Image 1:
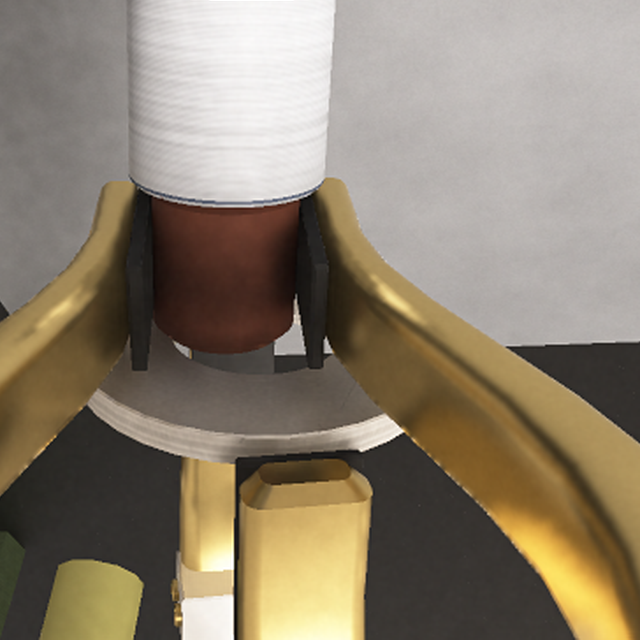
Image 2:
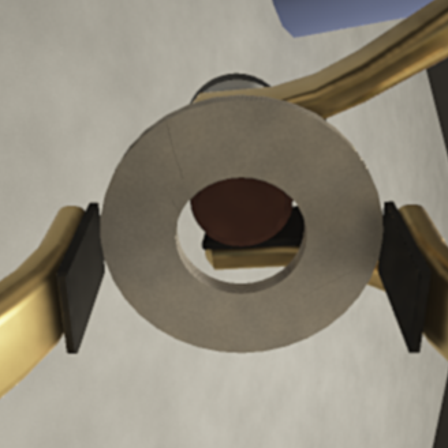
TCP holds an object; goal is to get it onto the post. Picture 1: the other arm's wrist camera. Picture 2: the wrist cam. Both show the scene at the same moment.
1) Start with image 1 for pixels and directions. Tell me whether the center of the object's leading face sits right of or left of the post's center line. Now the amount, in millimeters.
5.1 mm right
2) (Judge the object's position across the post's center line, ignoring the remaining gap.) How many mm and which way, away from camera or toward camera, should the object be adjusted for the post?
1.0 mm toward the camera.
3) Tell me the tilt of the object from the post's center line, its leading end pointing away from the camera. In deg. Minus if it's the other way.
-1
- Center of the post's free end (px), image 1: (223, 326)
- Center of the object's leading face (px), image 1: (255, 331)
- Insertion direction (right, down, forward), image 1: [0.02, -0.94, -0.34]
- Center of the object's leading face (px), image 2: (240, 228)
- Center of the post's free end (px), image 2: (241, 203)
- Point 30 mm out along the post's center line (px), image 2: (246, 273)
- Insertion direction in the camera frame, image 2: [-0.01, -0.41, 0.91]
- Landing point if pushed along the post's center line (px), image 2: (240, 226)
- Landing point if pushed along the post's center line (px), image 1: (255, 325)
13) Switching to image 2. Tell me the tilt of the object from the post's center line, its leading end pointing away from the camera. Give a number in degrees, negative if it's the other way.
-1
